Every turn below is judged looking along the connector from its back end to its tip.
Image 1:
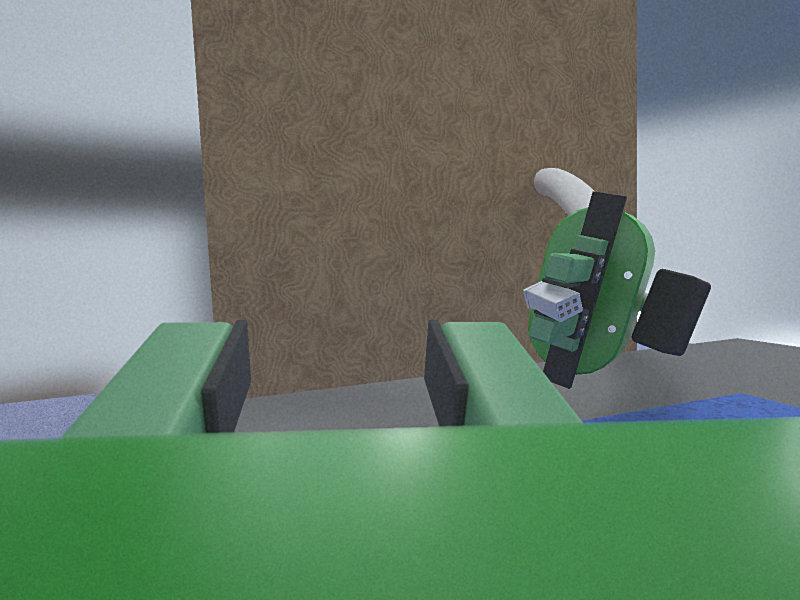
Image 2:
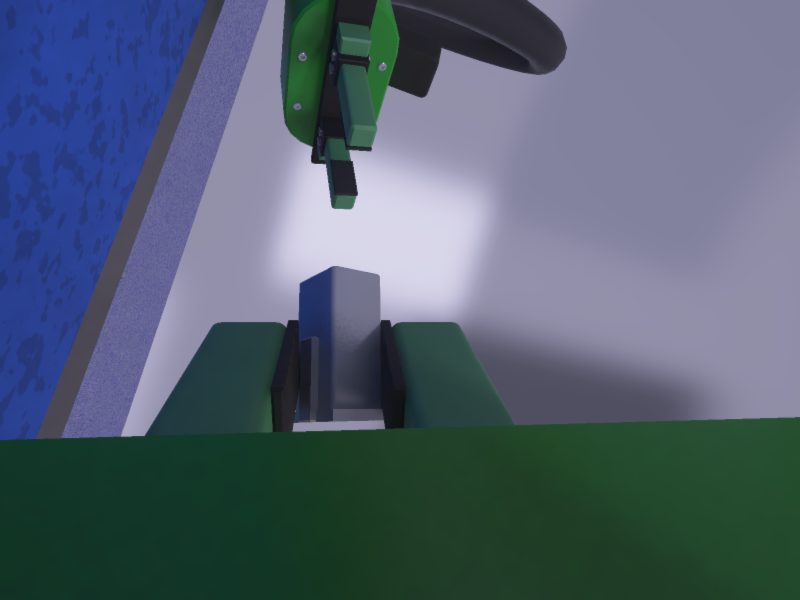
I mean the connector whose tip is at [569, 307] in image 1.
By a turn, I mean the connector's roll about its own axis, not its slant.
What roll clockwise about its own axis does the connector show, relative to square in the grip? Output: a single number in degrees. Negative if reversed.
31.2

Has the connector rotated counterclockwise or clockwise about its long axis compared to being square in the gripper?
Clockwise
